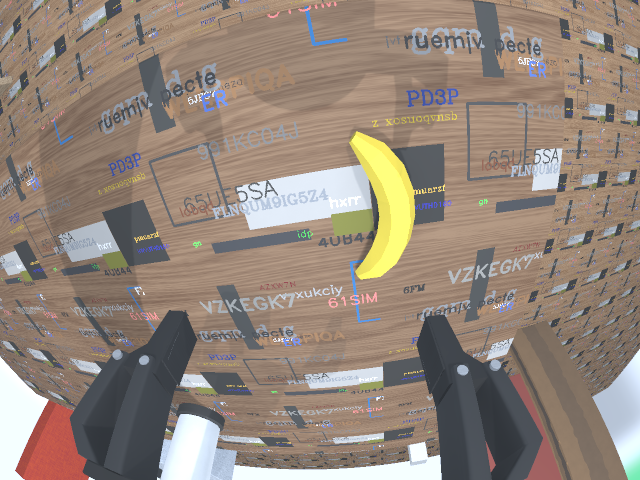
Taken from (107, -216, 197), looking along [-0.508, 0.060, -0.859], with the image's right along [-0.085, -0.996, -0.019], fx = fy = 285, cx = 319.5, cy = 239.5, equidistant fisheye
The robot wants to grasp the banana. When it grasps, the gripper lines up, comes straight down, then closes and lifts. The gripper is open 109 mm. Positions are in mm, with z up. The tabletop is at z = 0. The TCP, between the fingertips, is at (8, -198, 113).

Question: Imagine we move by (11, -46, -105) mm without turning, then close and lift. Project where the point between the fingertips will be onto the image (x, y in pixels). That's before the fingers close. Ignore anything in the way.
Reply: (373, 207)

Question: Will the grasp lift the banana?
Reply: Yes.
